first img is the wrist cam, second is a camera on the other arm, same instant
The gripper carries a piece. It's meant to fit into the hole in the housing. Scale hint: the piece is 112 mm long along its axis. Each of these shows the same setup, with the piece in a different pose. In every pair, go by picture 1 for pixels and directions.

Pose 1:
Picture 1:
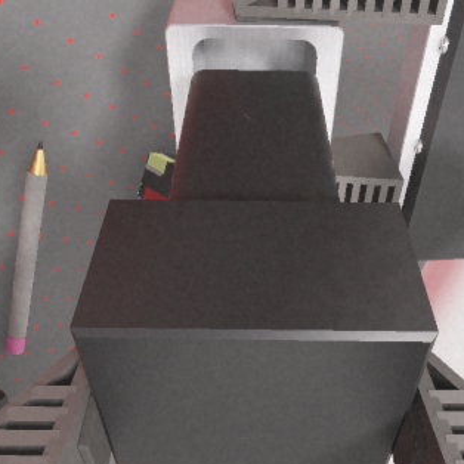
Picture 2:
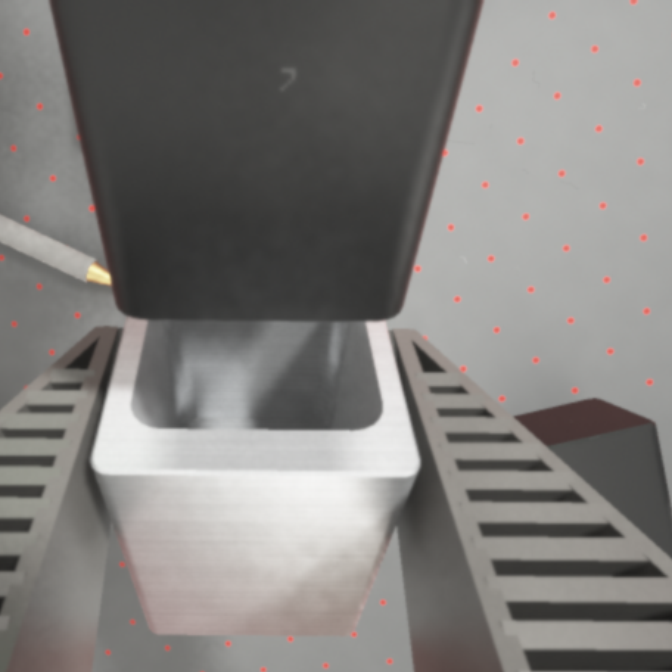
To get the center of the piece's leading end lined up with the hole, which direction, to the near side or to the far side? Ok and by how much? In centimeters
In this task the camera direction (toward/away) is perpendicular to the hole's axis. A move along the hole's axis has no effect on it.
0.00 cm

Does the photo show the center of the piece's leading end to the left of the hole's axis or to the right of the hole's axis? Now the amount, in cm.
0.00 cm

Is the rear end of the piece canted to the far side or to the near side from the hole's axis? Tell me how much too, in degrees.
0 deg
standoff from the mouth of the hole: 1.96 cm

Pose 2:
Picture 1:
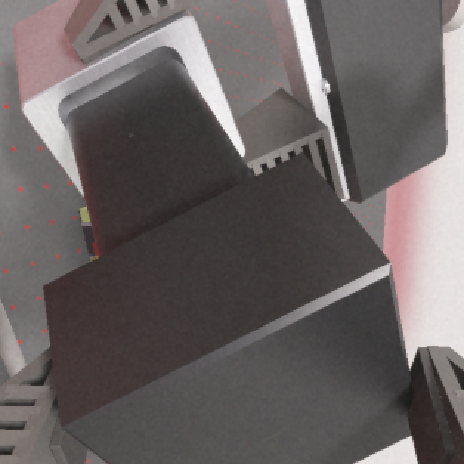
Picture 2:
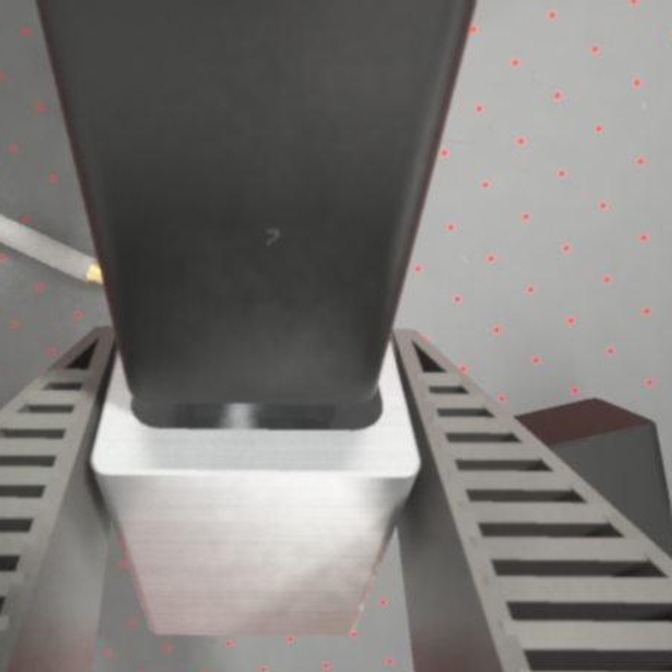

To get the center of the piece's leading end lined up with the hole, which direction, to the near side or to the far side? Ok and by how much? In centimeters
0.08 cm to the near side

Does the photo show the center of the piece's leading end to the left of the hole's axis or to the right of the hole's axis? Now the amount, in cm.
0.04 cm right

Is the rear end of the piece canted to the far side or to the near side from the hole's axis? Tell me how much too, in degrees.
0 deg
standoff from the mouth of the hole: 0.42 cm

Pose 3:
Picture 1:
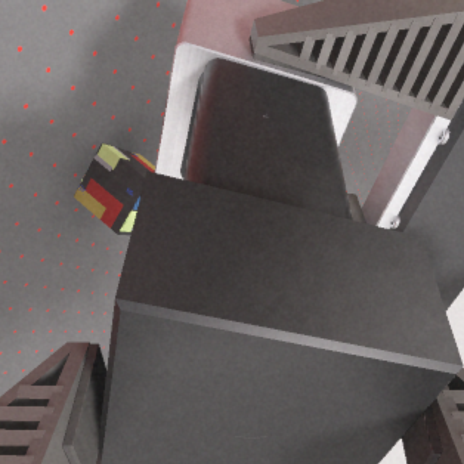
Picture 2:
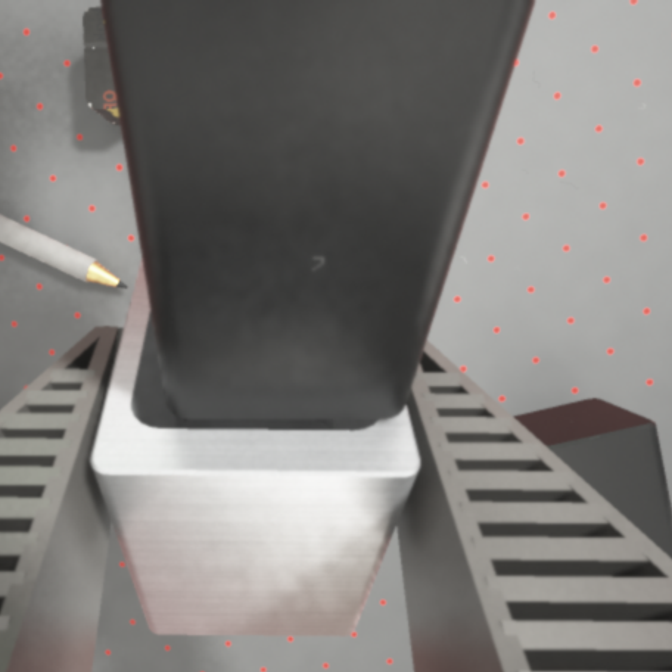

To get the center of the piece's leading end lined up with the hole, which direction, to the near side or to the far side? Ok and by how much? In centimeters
0.41 cm to the far side

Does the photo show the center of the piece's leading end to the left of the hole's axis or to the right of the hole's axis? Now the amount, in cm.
0.12 cm right

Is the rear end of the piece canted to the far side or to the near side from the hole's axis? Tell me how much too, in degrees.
0 deg
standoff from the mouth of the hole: 0.01 cm

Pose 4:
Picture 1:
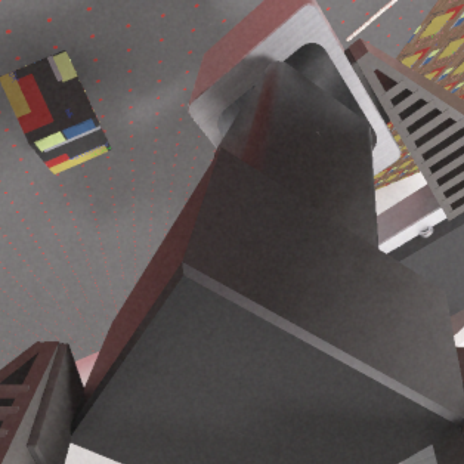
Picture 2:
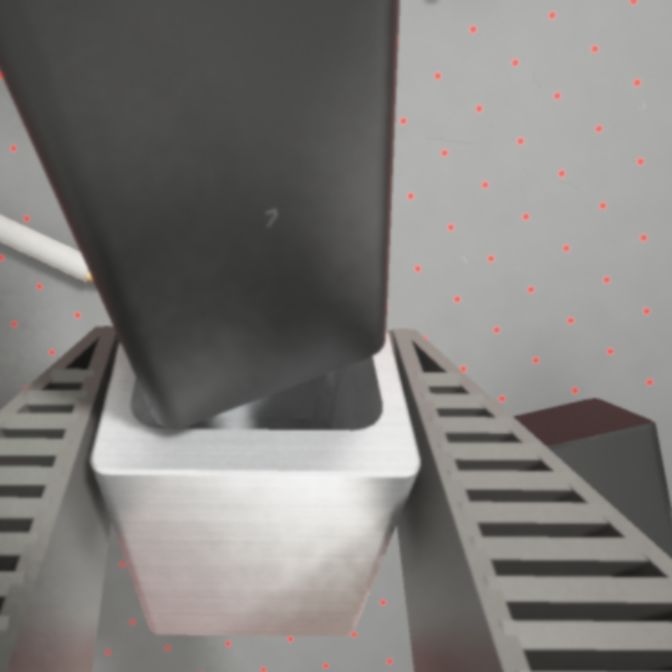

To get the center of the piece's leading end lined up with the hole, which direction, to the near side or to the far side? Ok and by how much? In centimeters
0.10 cm to the near side

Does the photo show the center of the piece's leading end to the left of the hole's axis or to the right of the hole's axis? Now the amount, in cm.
0.25 cm left

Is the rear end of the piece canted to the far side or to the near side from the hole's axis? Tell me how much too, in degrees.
5 deg to the far side
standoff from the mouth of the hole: 0.43 cm

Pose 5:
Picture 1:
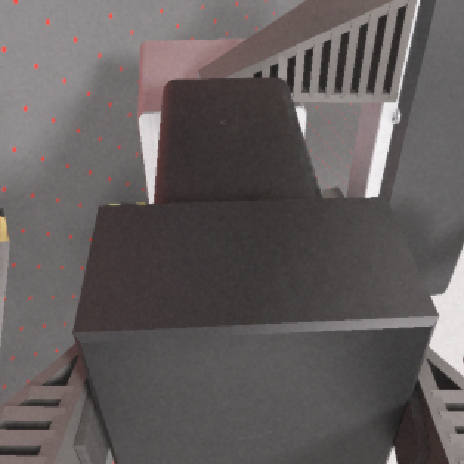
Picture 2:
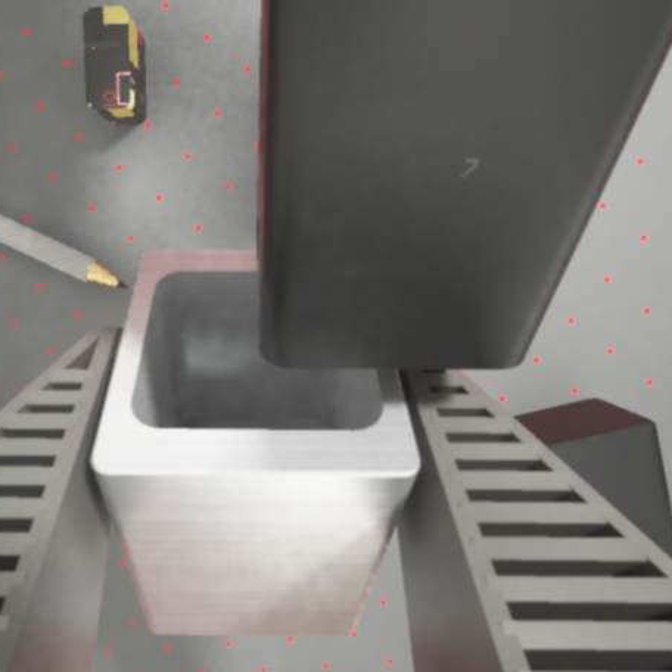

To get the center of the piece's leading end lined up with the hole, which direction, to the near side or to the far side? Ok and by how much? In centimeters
1.83 cm to the far side

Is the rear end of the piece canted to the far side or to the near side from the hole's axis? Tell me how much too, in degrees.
1 deg to the near side
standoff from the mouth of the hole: 1.02 cm
